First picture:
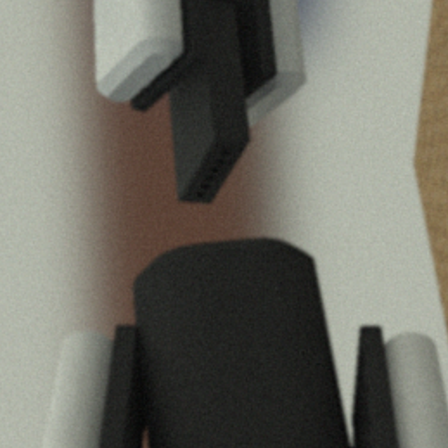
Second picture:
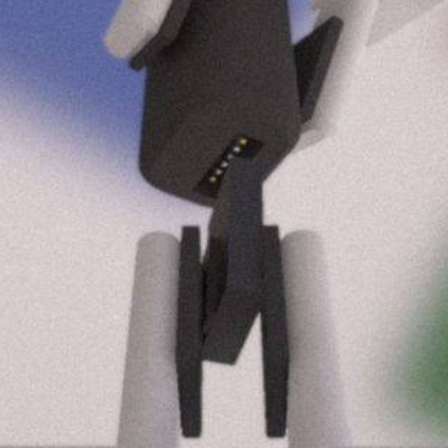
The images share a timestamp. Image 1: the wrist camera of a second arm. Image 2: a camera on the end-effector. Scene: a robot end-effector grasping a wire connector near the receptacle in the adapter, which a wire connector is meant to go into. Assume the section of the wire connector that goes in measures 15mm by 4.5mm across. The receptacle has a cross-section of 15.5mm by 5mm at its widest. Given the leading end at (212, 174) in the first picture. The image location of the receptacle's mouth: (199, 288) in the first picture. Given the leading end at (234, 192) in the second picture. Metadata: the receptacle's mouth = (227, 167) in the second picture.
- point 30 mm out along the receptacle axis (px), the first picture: (172, 84)
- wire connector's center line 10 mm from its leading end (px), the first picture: (205, 105)
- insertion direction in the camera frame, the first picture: [0.13, 0.87, -0.48]
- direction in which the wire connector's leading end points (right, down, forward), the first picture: [0.09, 0.87, -0.48]
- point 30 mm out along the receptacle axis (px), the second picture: (230, 333)
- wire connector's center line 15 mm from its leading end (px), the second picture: (232, 278)
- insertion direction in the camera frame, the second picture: [0.02, -0.68, 0.73]
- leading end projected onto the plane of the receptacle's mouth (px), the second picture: (233, 134)
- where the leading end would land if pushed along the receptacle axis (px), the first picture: (226, 262)

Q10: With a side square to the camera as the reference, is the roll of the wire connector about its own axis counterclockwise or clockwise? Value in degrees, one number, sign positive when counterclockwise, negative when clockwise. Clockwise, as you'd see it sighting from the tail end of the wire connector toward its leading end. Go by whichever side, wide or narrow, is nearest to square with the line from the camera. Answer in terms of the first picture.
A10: 20.7

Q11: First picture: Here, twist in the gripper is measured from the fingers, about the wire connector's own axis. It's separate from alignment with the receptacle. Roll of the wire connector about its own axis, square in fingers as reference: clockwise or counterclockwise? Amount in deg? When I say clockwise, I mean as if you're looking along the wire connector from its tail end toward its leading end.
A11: 14.0° clockwise

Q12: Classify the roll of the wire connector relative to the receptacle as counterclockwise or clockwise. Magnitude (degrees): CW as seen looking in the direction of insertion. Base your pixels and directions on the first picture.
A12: 15.7° counterclockwise

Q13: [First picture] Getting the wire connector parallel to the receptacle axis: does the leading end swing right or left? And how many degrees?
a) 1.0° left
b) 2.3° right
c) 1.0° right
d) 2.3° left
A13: b

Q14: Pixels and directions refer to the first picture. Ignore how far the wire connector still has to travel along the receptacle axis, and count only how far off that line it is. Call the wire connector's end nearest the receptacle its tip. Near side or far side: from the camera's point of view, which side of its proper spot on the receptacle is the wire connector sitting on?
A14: Near side
